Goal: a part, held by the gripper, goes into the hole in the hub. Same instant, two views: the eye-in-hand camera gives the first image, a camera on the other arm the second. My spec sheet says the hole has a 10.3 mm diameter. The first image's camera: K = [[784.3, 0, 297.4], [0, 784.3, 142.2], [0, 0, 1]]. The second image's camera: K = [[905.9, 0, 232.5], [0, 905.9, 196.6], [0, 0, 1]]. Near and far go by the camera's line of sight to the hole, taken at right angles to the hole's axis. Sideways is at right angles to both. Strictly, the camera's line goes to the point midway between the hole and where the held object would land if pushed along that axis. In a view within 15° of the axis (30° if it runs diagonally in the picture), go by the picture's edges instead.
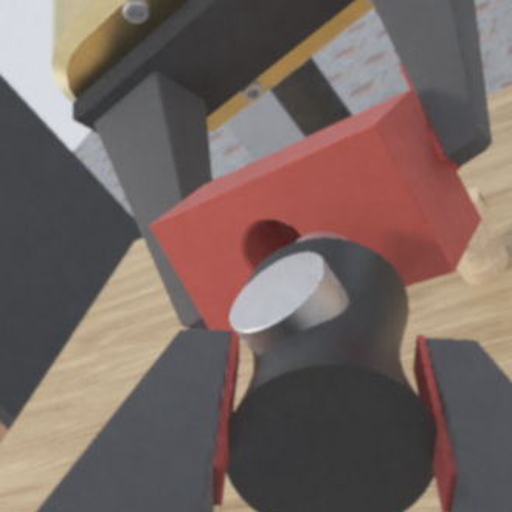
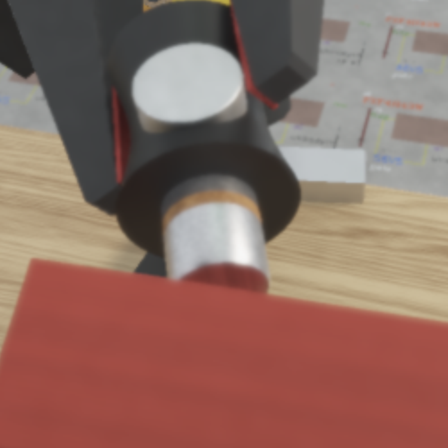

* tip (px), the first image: [322, 264]
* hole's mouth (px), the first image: [276, 254]
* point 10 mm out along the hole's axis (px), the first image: [242, 290]
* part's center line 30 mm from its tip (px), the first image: [330, 430]
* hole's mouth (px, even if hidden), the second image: [300, 338]
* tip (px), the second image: [220, 290]
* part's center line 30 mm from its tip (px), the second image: [191, 81]
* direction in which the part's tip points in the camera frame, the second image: [0.12, 0.76, -0.64]
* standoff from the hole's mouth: 4.1 mm
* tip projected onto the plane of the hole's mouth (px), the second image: [211, 330]
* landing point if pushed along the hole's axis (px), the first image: [334, 250]
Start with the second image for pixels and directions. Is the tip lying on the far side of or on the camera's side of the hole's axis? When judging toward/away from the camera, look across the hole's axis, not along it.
far side
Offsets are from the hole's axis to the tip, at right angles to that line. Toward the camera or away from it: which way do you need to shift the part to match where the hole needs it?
Toward
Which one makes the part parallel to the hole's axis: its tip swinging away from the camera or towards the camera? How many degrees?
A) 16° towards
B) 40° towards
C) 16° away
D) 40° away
C
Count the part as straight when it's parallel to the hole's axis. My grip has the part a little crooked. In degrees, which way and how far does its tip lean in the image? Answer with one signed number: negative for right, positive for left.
-18°
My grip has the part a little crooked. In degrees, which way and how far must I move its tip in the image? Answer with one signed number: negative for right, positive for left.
18°
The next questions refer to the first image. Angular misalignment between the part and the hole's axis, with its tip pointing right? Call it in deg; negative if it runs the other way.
-20
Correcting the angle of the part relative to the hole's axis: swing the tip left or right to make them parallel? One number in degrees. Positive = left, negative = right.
-20
